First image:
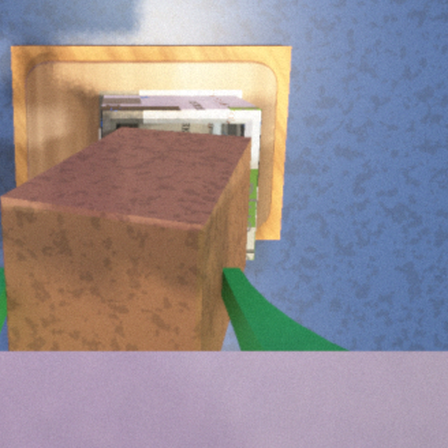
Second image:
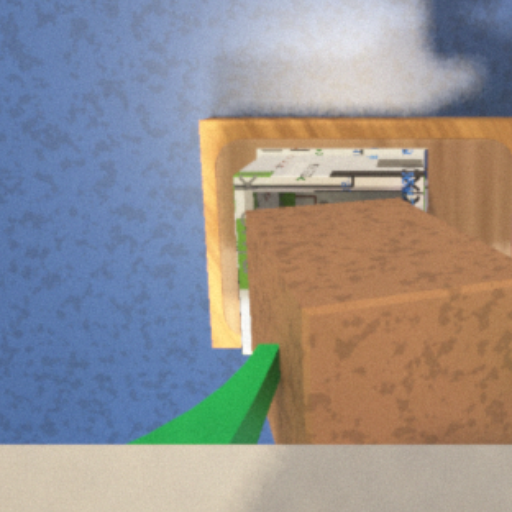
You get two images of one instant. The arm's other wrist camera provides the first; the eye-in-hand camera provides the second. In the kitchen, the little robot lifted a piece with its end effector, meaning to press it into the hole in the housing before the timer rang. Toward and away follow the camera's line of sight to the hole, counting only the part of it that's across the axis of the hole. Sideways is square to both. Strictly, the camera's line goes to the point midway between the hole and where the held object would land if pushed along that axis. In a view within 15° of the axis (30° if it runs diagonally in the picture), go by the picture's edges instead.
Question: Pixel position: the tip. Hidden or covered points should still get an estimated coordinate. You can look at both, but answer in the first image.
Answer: (183, 193)
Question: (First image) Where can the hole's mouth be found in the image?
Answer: (179, 187)
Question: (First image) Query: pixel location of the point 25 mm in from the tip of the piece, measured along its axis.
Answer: (161, 222)
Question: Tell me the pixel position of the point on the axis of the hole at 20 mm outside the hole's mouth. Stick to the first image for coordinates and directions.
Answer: (187, 207)
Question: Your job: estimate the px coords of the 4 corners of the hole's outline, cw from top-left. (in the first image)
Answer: (116, 124), (246, 124), (240, 246), (116, 246)
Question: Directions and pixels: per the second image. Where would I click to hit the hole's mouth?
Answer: (330, 267)
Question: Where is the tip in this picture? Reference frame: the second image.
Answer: (326, 278)
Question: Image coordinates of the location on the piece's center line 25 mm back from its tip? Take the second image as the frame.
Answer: (352, 311)
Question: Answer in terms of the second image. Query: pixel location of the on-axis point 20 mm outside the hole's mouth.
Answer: (321, 294)
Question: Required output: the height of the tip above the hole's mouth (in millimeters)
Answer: 7.8 mm
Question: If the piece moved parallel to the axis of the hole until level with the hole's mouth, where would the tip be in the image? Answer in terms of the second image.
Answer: (330, 268)
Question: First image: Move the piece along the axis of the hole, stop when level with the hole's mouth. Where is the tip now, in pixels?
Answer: (180, 186)
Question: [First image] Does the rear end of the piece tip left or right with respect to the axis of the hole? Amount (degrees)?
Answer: Left, 20.1°
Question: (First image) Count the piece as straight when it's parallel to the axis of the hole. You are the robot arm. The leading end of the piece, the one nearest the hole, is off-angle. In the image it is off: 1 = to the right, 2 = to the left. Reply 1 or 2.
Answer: 1
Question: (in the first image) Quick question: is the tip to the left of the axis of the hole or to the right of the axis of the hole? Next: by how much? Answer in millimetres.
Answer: Right, 0.2 mm
